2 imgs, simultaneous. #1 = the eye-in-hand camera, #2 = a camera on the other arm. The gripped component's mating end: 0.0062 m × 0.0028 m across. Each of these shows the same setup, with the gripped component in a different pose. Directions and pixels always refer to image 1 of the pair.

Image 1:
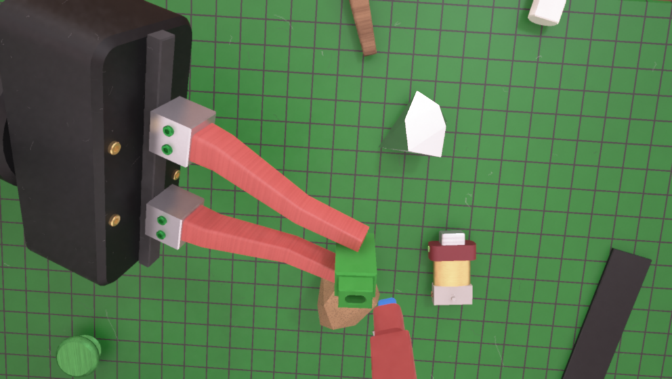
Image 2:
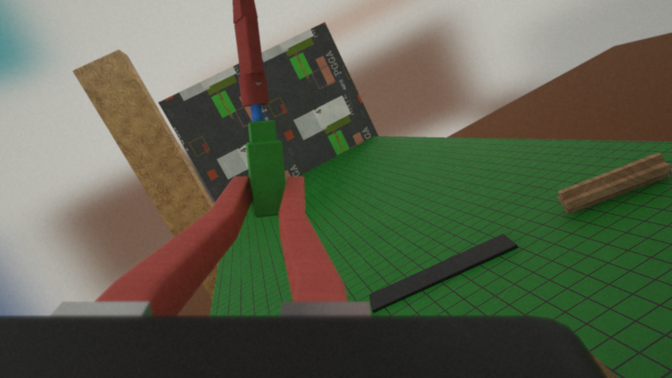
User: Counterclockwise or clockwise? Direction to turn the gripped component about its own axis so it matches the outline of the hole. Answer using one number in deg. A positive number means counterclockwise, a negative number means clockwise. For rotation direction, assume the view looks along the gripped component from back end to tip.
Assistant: -17
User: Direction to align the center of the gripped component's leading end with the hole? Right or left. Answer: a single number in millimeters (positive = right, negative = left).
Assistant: -11
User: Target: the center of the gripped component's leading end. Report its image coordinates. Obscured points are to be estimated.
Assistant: [386, 301]
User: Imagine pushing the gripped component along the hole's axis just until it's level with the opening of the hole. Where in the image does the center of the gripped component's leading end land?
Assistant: [386, 300]
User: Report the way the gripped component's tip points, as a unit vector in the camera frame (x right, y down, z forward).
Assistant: [0.03, -0.49, 0.87]

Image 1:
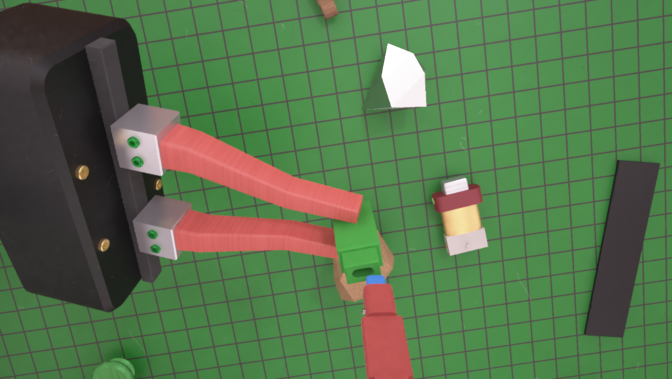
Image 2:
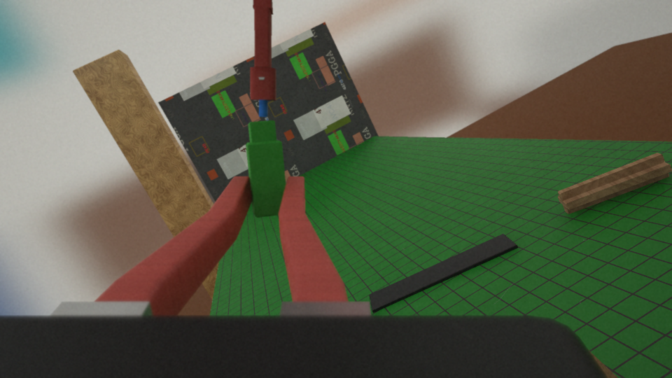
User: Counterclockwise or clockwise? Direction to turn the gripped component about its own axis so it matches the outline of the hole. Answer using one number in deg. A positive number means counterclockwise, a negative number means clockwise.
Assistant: +11
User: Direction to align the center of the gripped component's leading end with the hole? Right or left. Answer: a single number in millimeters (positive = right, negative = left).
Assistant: -4
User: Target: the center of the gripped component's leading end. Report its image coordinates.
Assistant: [375, 278]
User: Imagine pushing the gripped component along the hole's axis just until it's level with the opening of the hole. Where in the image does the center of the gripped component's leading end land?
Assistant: [374, 274]
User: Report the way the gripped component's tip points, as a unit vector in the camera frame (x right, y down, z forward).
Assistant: [-0.05, -0.63, 0.77]

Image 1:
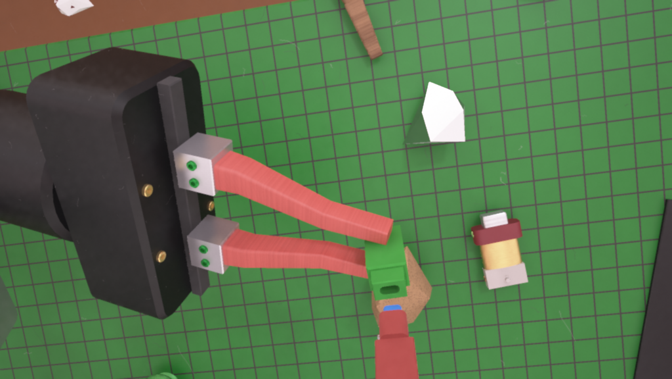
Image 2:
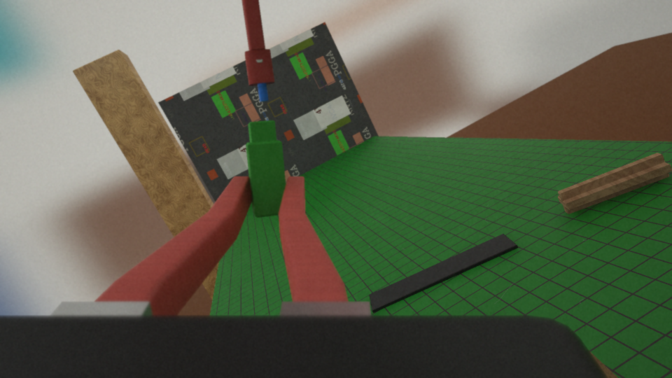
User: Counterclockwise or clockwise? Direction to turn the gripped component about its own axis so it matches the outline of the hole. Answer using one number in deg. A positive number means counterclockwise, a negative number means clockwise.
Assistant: +2
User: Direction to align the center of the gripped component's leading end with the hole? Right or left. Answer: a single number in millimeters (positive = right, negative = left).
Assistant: 0
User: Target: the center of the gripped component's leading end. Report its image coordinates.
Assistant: [392, 308]
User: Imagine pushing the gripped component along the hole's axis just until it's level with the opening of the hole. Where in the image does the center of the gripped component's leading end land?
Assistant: [390, 294]
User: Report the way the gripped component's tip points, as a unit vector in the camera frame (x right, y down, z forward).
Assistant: [0.06, -0.45, 0.89]

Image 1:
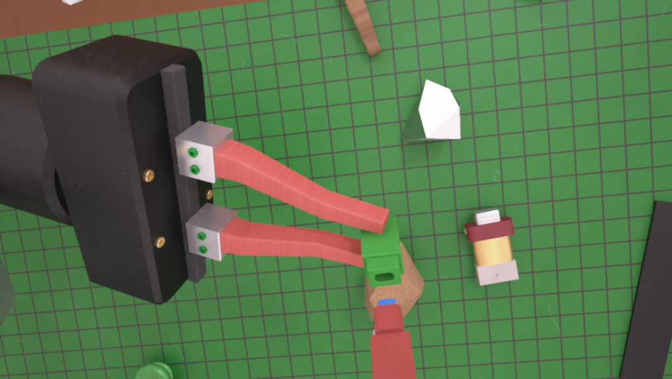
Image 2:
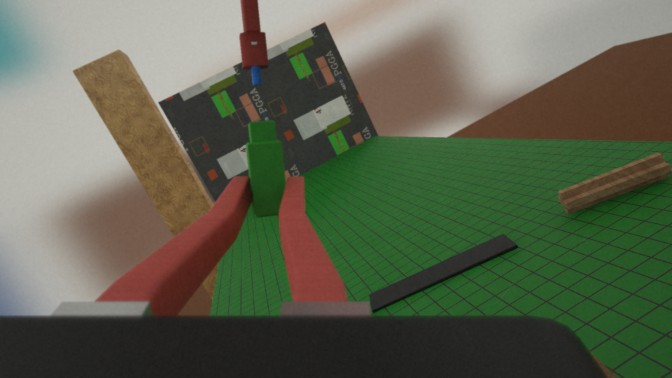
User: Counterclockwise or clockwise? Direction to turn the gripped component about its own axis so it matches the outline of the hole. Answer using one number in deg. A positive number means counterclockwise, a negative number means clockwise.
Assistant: 0
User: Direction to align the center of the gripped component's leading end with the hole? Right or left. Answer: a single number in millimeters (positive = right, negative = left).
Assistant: 0
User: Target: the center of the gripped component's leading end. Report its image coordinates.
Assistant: [386, 301]
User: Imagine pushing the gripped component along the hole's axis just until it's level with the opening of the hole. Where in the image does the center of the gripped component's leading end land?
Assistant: [384, 277]
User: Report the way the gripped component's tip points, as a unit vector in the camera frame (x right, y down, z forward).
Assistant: [0.03, -0.49, 0.87]
